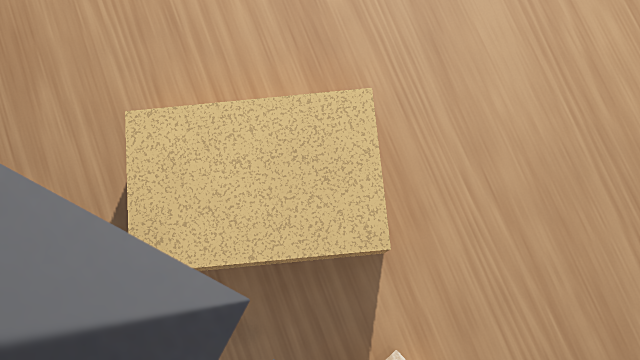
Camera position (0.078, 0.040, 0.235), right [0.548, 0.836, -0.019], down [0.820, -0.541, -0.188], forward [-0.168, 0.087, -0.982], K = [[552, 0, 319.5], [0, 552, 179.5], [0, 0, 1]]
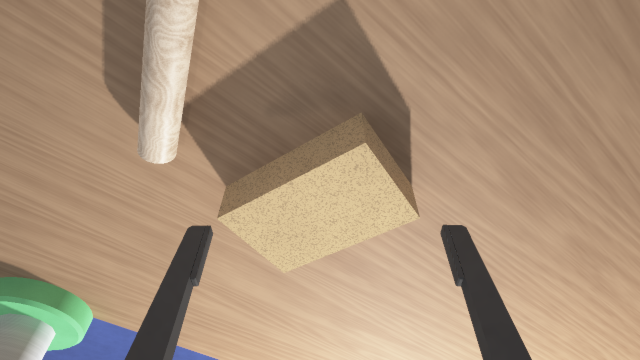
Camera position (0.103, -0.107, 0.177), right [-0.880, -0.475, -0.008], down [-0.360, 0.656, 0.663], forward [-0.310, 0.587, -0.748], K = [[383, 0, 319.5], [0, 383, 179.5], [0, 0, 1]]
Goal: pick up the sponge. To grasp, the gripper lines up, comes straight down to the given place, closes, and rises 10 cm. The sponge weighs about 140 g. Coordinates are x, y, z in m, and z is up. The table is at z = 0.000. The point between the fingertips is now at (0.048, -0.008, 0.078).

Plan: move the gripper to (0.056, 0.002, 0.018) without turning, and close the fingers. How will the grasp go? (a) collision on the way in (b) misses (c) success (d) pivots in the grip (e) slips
e
